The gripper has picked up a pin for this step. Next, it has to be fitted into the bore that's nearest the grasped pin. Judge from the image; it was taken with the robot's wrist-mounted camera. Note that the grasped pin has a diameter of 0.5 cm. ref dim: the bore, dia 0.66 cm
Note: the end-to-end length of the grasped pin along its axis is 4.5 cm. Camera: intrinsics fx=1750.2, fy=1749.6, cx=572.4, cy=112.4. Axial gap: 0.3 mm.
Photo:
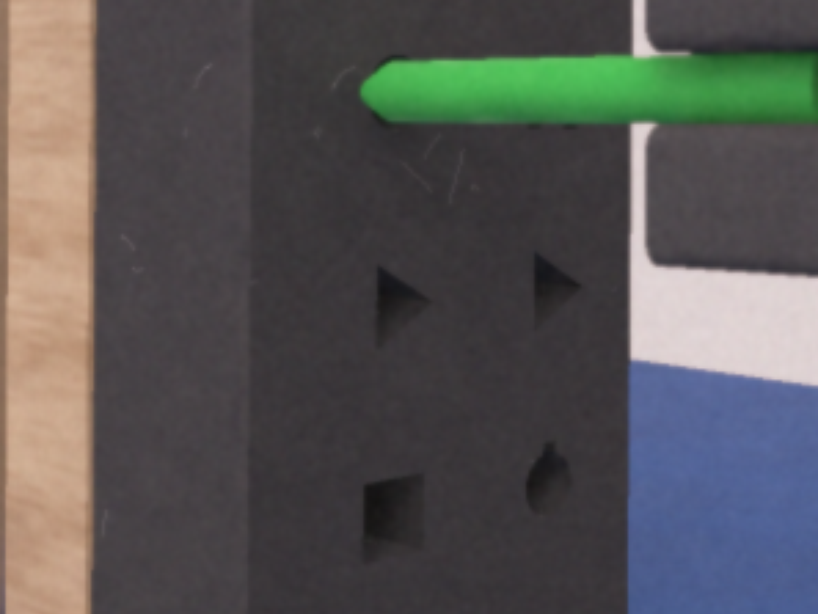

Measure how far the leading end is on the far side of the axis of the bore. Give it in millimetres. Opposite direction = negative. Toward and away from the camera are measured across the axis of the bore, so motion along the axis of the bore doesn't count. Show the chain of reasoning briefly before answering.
Leading end at (369, 92), bore at (397, 93)
Gap along the axis ≈ 0.3 mm
Pushed straight in, it lands at (367, 92)
Its miss has a component of 30.1 px to the near side
Scale that way ≈ 9.07 px/mm
Offset = 30.1 / 9.07 = 3.3 mm
=> -3.3

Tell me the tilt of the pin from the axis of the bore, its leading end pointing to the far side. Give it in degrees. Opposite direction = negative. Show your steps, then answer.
If it were straight, the pin would be seen about 39° from end-on
It's seen about 45° from end-on
Its rear end leans 45 - 39 = 6° to the far side, so its leading end points to the near side
=> -6

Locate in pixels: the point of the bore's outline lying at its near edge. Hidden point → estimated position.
(367, 92)

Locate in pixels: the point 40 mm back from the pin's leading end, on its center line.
(772, 88)
